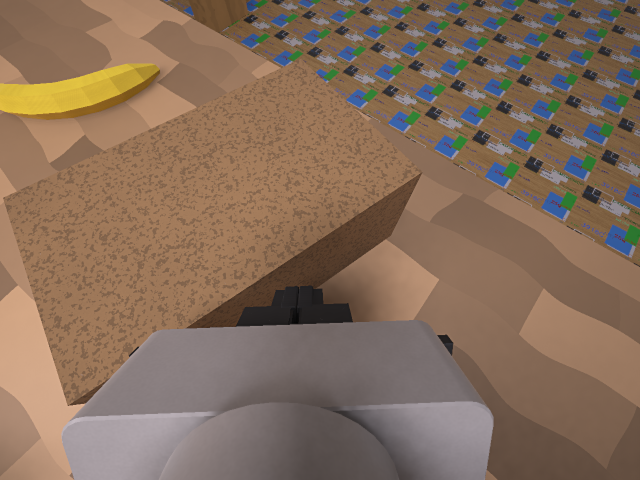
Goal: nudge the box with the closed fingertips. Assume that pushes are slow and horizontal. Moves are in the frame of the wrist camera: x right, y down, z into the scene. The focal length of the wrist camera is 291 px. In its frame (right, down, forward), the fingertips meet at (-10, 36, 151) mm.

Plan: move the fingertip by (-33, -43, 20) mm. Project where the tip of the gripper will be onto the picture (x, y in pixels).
(246, 227)

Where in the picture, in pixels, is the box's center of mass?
(236, 220)

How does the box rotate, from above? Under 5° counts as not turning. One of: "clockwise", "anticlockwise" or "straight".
straight
